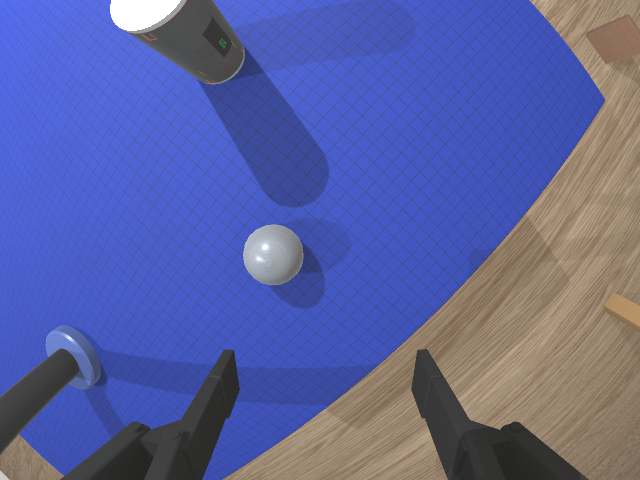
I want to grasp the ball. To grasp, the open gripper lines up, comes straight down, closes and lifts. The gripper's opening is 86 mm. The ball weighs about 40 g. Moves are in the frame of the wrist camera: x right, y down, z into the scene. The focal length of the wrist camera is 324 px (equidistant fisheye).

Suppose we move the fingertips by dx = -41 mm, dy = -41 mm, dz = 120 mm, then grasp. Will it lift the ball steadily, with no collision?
Yes.

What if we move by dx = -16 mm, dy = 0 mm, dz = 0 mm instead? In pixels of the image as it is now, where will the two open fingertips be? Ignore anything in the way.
(206, 368) and (381, 372)

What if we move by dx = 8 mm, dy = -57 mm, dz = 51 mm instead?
(267, 250) and (406, 250)

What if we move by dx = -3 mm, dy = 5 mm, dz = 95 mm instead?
(263, 329) and (375, 329)

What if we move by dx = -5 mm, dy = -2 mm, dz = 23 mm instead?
(237, 351) and (393, 352)

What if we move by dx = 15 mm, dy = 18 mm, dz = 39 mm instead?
(278, 374) and (417, 371)

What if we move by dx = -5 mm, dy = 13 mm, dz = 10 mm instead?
(234, 384) and (398, 385)

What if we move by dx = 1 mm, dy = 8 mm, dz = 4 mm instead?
(241, 381) and (411, 381)

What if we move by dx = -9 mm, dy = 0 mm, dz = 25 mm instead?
(233, 352) and (386, 354)
